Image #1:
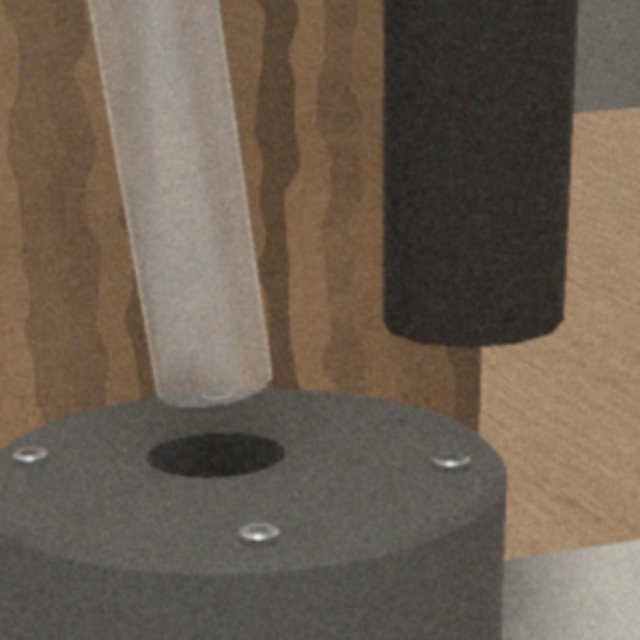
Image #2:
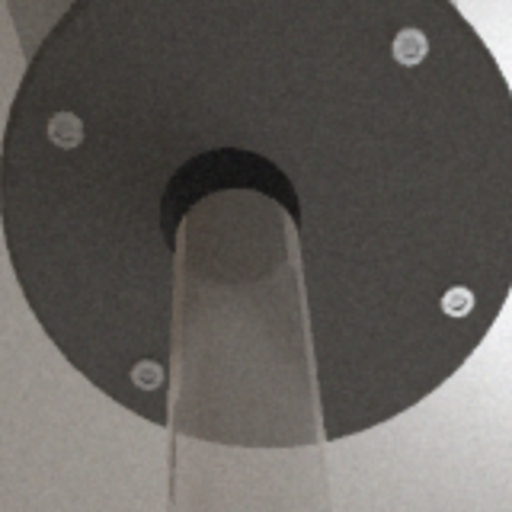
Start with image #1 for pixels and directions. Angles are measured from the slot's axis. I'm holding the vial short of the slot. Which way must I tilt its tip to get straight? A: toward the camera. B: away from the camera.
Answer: A

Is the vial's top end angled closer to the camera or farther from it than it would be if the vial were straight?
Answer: It's angled closer to the camera.

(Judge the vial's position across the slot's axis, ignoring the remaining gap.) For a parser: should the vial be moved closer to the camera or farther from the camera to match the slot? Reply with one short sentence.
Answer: It should be moved farther from the camera.

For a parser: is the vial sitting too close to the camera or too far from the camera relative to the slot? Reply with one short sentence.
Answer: It is too close to the camera.

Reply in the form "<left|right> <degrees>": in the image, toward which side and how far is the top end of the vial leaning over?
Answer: left 6.8
